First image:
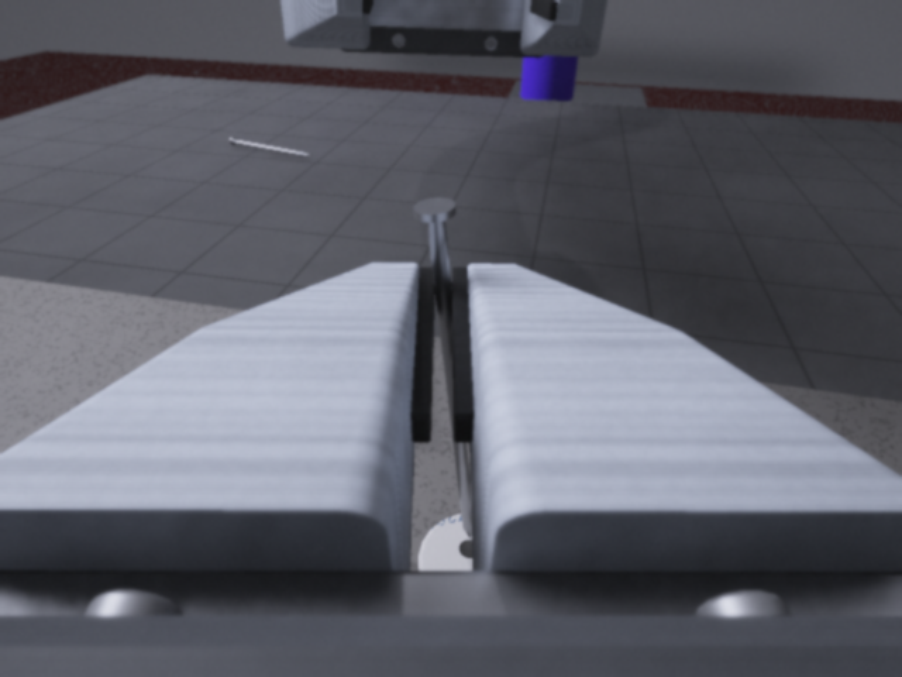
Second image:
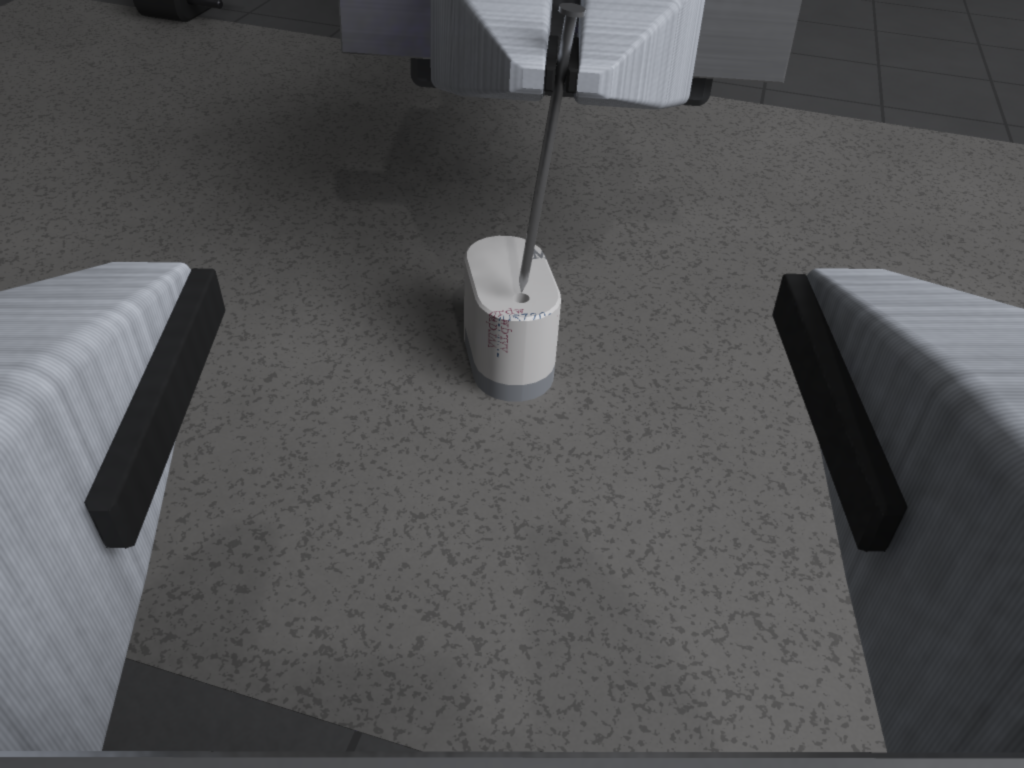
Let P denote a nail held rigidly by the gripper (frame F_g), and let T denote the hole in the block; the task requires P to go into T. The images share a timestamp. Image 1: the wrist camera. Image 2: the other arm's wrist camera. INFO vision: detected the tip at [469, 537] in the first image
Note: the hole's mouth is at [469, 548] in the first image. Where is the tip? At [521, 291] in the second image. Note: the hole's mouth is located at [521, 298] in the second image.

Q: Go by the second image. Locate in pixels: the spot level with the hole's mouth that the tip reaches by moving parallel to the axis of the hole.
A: [520, 300]
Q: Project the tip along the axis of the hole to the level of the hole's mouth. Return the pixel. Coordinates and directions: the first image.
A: [469, 544]
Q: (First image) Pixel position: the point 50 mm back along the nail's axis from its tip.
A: [447, 327]
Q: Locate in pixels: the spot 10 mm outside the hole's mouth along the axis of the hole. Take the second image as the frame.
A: [523, 264]
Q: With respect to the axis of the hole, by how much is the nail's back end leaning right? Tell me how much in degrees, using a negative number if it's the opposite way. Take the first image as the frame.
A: -6
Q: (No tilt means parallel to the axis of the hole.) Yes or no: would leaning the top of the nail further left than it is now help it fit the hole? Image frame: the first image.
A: no
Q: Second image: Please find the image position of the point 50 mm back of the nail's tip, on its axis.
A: [556, 97]
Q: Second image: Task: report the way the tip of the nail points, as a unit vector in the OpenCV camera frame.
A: [-0.14, 0.75, 0.65]
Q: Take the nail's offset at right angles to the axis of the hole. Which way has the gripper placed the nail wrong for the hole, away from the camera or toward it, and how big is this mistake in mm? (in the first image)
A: Away from the camera, 0.9 mm.
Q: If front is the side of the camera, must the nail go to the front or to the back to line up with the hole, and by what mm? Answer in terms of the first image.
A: To the front, 0.9 mm.
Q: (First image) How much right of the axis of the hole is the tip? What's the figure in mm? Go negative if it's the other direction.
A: -0.1
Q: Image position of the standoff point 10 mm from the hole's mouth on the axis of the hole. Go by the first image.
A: [471, 516]
